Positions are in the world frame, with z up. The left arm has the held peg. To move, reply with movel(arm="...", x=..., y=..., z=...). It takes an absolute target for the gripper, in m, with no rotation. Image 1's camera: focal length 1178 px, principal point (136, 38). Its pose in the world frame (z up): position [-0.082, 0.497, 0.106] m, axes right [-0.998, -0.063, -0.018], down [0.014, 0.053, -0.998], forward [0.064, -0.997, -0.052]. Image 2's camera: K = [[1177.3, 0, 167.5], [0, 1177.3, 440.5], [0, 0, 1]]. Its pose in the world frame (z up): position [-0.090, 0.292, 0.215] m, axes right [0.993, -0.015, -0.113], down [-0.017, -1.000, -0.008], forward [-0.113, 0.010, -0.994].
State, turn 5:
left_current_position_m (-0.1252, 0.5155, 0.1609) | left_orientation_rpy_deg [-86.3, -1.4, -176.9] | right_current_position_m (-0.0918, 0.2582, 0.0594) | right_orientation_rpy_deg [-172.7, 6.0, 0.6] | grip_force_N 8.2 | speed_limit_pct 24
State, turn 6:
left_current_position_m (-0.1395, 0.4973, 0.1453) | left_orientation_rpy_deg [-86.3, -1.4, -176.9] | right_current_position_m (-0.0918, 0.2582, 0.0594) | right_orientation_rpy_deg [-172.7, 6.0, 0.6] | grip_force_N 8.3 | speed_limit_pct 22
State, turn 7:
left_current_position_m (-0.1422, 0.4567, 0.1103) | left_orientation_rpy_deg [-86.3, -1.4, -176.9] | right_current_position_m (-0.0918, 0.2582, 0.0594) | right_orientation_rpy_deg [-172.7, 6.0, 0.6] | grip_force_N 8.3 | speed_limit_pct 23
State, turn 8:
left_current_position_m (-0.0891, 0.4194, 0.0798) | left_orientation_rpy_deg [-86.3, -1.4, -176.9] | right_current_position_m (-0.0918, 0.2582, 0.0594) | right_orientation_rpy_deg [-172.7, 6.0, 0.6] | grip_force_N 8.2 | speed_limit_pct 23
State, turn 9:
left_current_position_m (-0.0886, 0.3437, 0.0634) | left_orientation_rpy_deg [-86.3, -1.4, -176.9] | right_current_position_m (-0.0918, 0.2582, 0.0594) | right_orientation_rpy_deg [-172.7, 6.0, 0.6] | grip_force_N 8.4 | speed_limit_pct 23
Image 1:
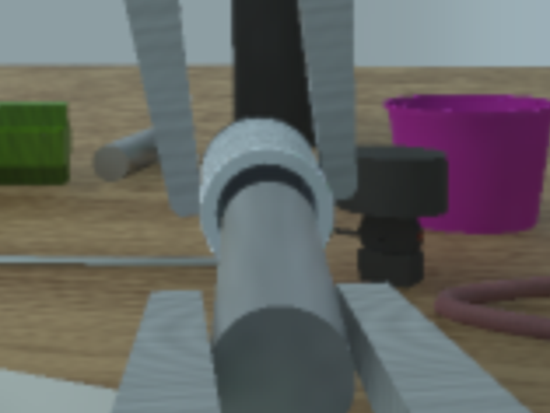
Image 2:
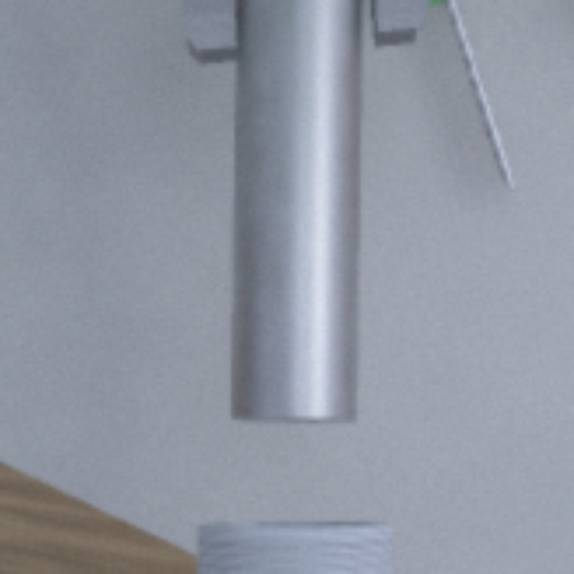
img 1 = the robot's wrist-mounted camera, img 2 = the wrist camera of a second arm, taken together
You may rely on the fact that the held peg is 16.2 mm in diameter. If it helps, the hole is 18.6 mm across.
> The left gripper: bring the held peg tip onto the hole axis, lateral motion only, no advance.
movel(arm="left", x=-0.0888, y=0.3437, z=0.0629)

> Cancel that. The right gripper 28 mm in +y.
movel(arm="right", x=-0.0918, y=0.2862, z=0.0594)
